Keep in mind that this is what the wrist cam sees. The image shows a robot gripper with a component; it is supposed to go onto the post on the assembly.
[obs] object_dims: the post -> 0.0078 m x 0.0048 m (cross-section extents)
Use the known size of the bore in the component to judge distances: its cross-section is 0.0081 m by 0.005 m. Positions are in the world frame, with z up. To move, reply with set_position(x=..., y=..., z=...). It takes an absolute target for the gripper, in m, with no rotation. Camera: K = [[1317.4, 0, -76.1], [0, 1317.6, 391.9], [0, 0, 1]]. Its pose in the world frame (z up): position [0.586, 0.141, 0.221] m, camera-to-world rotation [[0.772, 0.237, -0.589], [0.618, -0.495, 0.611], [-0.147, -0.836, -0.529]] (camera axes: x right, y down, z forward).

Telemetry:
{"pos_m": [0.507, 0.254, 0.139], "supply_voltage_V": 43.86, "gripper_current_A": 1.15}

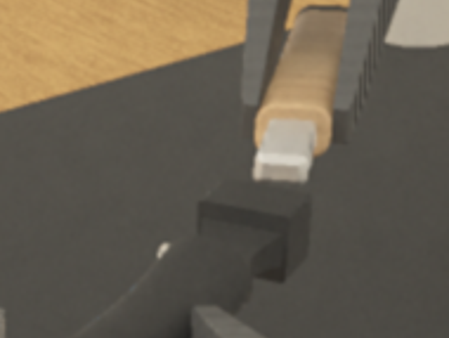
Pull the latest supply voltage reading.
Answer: 43.86 V

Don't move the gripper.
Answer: set_position(x=0.507, y=0.254, z=0.139)
